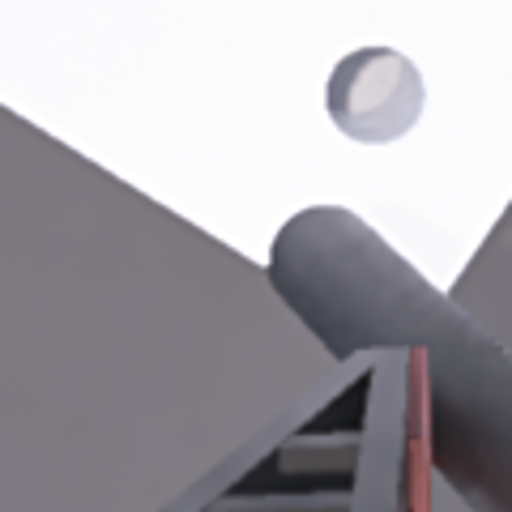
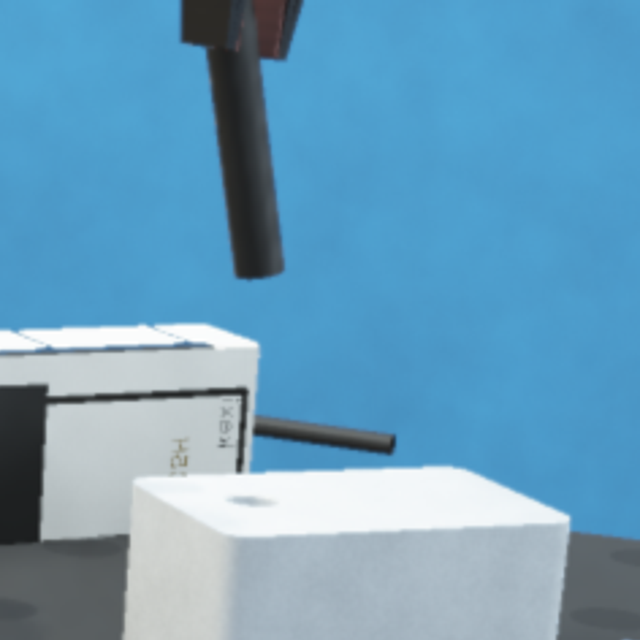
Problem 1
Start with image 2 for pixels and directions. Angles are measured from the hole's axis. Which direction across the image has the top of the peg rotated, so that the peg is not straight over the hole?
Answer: Left

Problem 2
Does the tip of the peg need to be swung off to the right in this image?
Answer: No.

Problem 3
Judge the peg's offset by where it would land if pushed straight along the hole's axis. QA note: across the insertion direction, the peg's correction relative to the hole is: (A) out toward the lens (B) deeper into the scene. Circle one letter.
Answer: A

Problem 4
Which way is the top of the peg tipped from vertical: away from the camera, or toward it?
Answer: toward

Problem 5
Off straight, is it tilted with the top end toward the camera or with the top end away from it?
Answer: Top toward

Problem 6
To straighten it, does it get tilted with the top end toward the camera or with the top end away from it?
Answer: Top away

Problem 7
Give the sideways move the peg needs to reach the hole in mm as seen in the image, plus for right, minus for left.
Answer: +2 mm

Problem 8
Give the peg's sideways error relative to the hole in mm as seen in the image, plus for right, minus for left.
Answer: -2 mm

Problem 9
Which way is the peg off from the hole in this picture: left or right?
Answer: left
